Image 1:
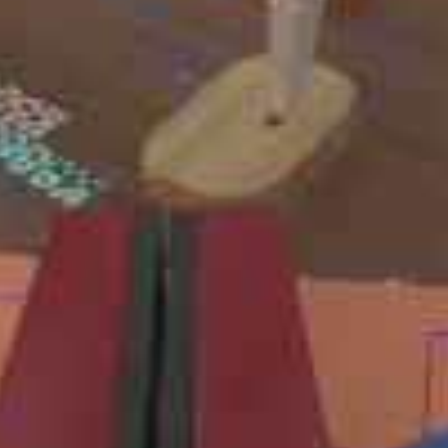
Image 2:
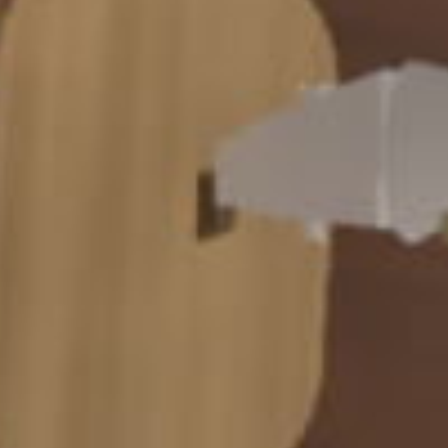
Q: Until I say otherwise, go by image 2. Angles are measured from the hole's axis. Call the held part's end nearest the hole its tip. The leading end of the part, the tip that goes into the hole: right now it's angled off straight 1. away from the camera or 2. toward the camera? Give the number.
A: 2
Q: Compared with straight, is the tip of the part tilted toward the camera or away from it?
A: The tip is tilted 5.9° toward the camera.
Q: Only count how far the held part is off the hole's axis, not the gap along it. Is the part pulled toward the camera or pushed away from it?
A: pushed
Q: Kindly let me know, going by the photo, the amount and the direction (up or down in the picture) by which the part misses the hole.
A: Up, 3 mm
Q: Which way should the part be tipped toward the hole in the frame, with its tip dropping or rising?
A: rising
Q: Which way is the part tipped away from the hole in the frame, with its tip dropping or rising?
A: dropping
